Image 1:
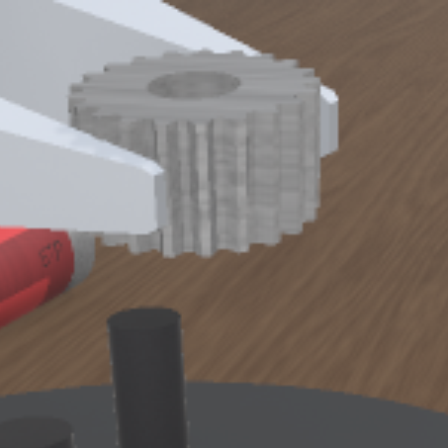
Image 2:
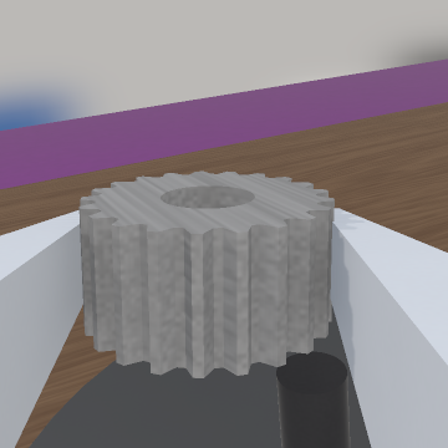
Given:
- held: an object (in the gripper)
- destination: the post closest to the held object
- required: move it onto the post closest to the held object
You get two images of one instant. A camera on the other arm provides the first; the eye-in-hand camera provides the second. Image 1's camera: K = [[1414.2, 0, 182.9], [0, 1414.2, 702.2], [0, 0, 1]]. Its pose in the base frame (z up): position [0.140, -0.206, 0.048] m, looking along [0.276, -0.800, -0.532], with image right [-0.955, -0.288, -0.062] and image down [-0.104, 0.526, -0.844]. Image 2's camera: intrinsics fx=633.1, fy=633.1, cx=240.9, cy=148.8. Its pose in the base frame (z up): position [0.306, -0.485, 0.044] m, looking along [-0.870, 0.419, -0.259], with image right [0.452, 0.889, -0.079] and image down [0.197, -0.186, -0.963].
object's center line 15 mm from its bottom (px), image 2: [208, 230]
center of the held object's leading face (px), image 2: [209, 314]
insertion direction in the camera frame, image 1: [0.06, 0.84, 0.53]
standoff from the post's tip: 14.1 mm
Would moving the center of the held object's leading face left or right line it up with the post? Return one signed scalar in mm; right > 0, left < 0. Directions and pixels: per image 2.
17.2
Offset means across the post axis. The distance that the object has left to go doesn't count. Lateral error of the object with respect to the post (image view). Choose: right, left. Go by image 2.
Left
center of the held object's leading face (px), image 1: [198, 210]
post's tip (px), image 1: [143, 318]
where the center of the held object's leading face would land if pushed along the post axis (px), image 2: [216, 385]
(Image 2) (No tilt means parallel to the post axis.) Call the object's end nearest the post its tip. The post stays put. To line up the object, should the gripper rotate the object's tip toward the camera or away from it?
Rotate the tip 5° away from the camera.
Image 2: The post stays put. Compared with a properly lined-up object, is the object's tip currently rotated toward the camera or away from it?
The tip is rotated 5° toward the camera.
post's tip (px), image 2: [311, 371]
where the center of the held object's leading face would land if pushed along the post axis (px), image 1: [203, 291]
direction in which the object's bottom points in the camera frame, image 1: [0.05, 0.77, 0.63]
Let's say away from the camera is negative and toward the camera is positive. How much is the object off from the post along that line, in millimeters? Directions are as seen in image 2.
+1.8 mm
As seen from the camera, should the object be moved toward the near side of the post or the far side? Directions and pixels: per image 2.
far
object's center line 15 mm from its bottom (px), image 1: [195, 121]
